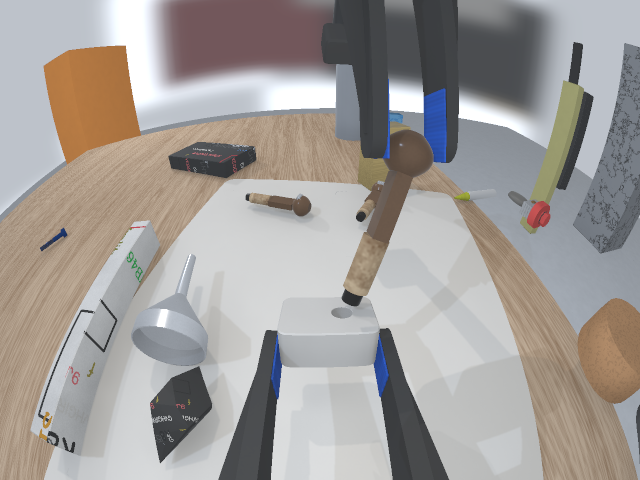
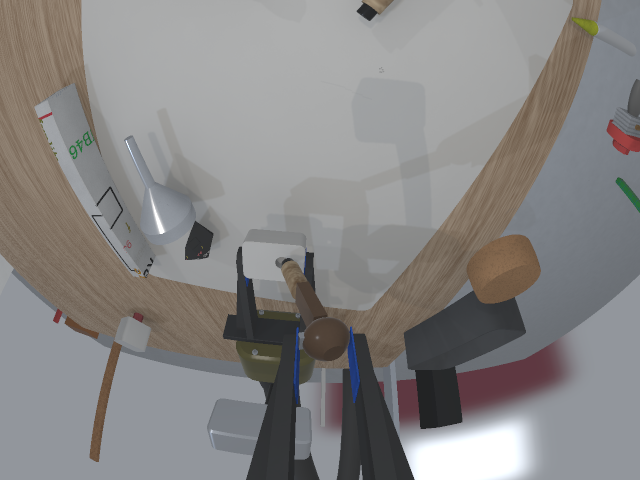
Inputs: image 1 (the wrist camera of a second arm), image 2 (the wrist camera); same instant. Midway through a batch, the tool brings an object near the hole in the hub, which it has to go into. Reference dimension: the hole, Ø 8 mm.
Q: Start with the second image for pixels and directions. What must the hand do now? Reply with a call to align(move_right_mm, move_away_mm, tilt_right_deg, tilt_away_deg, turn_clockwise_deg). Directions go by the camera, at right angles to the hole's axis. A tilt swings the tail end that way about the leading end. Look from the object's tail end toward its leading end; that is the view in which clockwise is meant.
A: align(-3.0, 2.6, -19, 5, 0)
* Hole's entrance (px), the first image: (342, 312)
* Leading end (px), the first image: (350, 301)
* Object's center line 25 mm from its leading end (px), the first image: (375, 241)
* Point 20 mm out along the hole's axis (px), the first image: (343, 263)
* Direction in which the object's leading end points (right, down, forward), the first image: [-0.32, 0.92, 0.23]
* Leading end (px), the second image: (287, 263)
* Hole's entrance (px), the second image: (282, 263)
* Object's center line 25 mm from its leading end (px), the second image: (300, 290)
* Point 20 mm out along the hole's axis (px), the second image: (278, 284)
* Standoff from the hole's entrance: 3.4 mm
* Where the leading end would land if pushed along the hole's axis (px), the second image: (288, 260)
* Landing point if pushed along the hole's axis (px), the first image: (349, 308)
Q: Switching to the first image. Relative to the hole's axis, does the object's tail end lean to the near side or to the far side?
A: Far side
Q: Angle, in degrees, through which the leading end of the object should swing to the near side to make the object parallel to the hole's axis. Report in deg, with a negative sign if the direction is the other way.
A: -5
